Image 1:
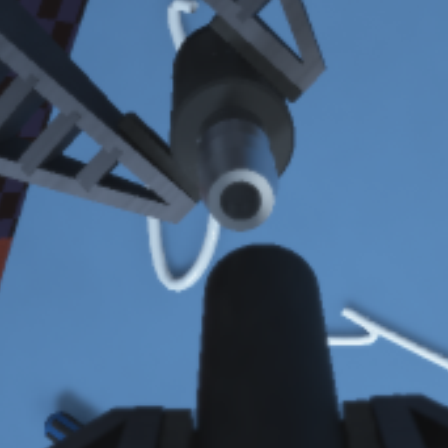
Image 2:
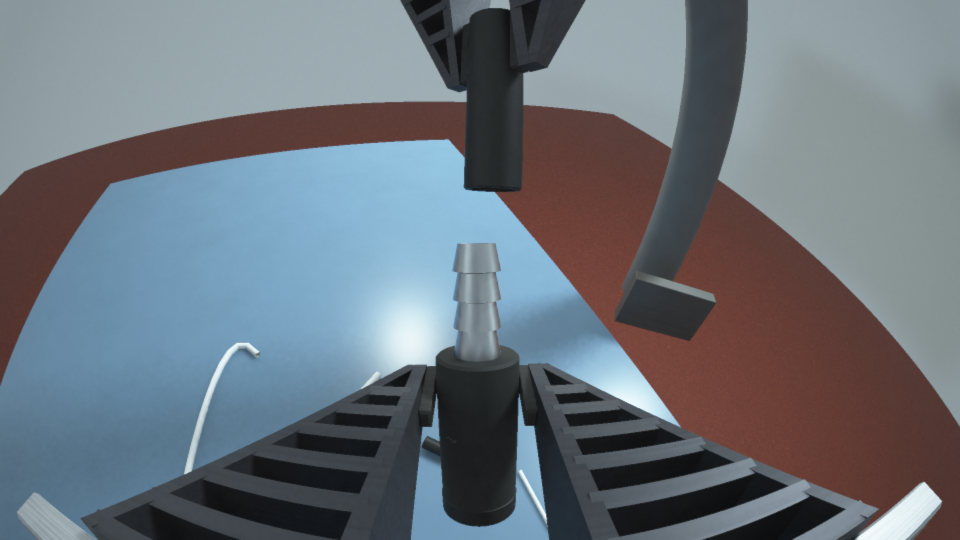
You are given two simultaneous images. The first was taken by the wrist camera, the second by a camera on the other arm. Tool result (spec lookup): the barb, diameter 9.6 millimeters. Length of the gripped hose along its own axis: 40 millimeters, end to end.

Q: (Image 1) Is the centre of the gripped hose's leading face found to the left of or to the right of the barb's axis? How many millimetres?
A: Right, 1 mm
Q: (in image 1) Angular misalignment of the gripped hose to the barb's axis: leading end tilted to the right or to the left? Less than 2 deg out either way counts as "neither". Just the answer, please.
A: Right
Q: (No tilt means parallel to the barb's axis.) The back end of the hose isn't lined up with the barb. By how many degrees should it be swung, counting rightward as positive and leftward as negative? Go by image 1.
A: +3°
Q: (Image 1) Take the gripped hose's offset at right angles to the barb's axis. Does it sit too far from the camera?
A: Yes.
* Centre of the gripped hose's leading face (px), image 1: (261,295)
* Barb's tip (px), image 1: (240,201)
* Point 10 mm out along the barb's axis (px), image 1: (245,235)
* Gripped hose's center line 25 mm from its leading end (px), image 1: (268,428)
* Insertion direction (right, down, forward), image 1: [-0.09, -0.33, 0.94]
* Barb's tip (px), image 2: (476,243)
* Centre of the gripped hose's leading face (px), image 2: (492,189)
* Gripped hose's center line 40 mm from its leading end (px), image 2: (496,21)
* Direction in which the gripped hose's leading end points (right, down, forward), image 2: [-0.03, 0.99, 0.12]
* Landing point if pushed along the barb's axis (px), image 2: (493,242)
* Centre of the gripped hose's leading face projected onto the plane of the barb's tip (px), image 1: (255,252)
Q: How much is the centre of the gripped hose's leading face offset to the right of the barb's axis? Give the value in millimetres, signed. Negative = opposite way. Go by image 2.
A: 3
